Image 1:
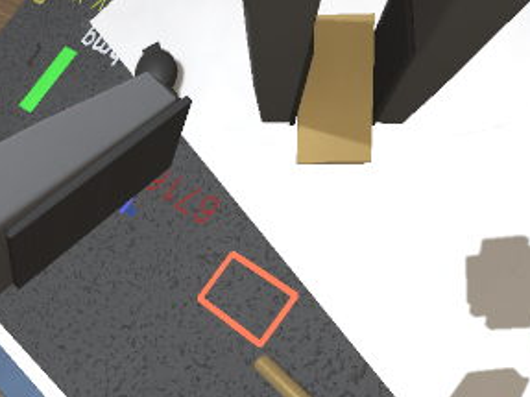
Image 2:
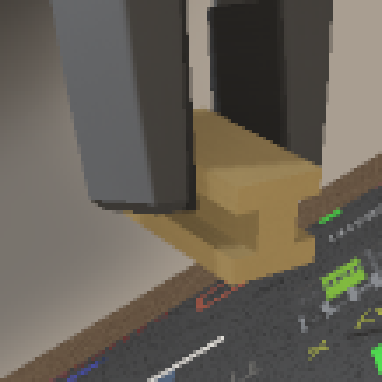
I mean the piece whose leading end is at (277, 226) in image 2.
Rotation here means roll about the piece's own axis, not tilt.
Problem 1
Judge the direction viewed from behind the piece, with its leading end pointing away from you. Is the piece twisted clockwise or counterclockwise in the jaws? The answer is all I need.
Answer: clockwise
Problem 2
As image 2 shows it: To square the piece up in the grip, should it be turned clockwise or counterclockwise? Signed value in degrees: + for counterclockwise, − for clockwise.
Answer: -6
